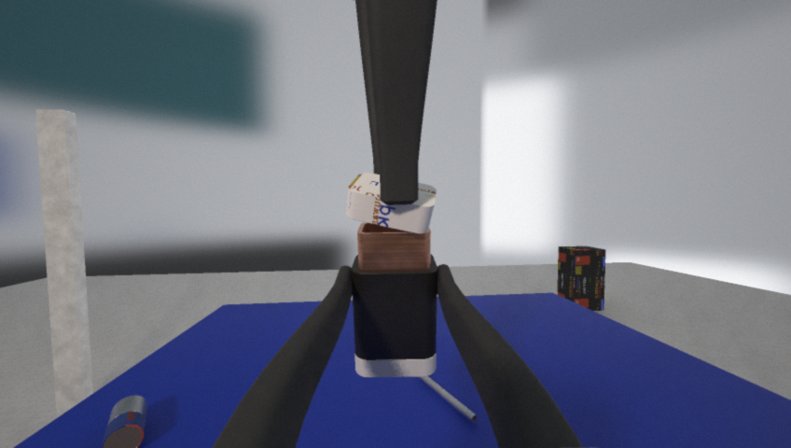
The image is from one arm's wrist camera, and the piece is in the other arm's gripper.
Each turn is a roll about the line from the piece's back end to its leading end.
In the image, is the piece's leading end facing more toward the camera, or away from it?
away

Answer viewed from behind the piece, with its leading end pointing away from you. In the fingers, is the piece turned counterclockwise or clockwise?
clockwise

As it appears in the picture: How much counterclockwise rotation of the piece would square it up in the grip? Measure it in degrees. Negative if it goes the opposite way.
+15
